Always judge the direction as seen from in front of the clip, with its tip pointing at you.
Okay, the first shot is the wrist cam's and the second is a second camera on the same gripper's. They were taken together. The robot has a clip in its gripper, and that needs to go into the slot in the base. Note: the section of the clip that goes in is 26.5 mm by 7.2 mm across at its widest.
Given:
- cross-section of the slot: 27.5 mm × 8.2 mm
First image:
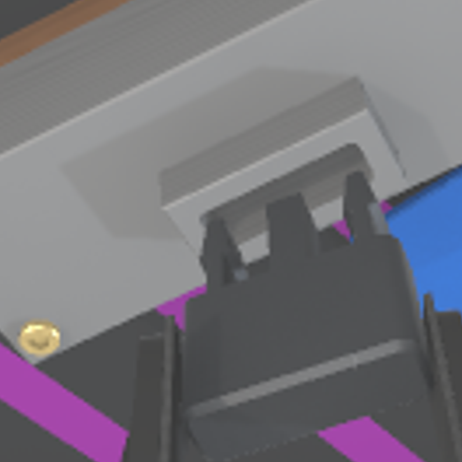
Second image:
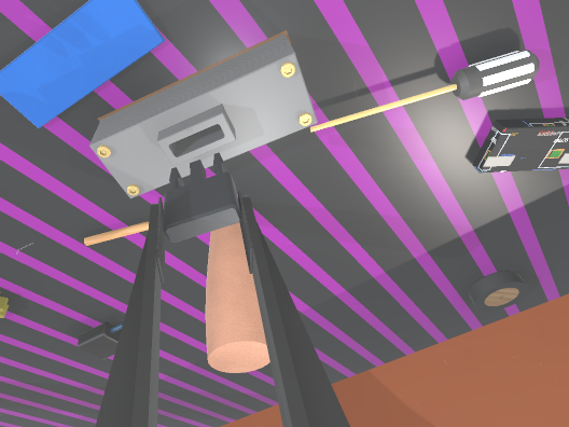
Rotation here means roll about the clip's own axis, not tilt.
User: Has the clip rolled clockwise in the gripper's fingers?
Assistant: Yes
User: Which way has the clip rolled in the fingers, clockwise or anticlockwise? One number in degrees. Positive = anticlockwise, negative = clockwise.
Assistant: -17
